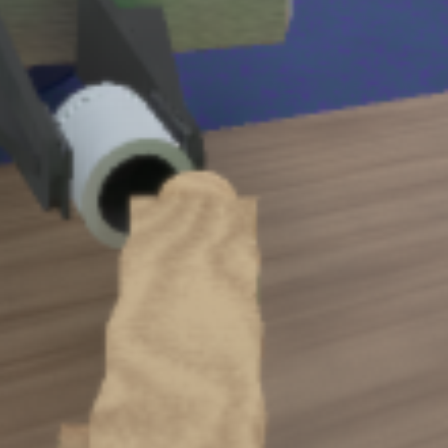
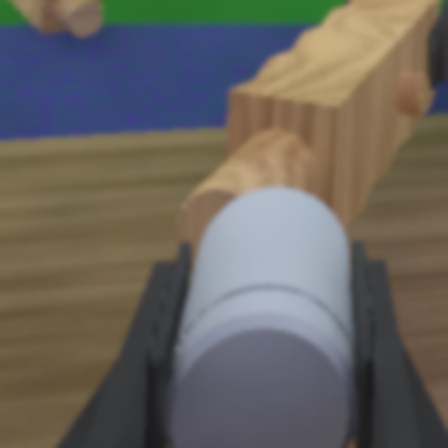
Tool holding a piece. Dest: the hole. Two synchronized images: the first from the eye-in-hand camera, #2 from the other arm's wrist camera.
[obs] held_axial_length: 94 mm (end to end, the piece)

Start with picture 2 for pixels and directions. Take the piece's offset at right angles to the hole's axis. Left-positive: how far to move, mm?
-7.3 mm
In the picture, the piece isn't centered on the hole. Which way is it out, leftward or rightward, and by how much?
Leftward, 7.3 mm
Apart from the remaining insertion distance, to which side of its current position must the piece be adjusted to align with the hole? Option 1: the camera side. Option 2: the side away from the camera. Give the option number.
1
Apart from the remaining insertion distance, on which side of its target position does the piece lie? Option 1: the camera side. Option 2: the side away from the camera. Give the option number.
2
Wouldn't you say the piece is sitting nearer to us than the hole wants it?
No
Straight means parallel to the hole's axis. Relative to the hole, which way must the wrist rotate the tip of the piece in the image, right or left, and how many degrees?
Right, 20 degrees
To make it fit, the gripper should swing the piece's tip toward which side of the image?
Right
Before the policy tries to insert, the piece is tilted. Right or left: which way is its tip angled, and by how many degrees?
Left, 20 degrees
